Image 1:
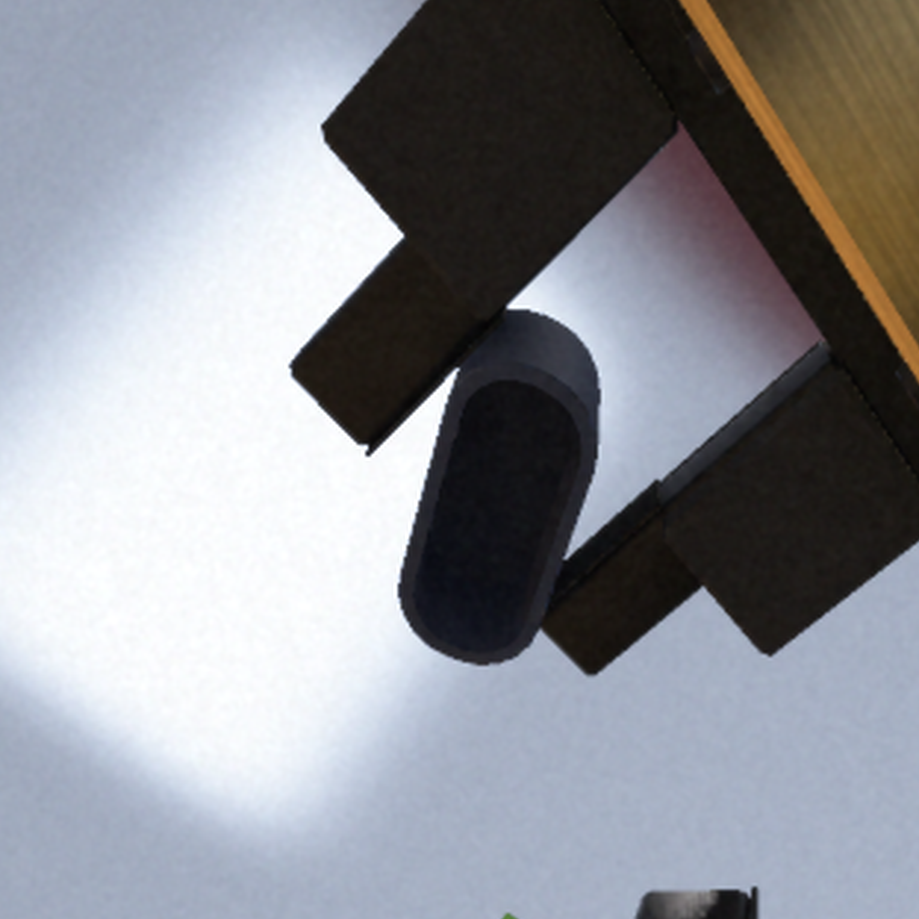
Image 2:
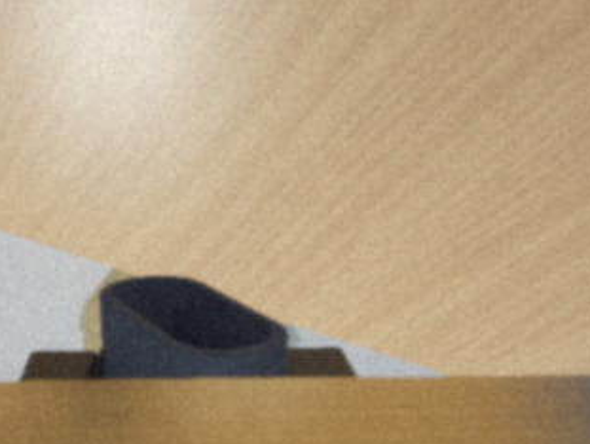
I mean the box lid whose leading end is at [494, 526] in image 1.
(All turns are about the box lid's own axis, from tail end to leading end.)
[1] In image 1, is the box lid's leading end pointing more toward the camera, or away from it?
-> Toward
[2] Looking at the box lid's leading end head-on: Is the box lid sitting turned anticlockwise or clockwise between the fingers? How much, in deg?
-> 26.6 degrees anticlockwise
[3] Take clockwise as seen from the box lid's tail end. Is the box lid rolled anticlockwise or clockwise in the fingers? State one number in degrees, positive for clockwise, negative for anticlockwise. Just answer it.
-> 26.6
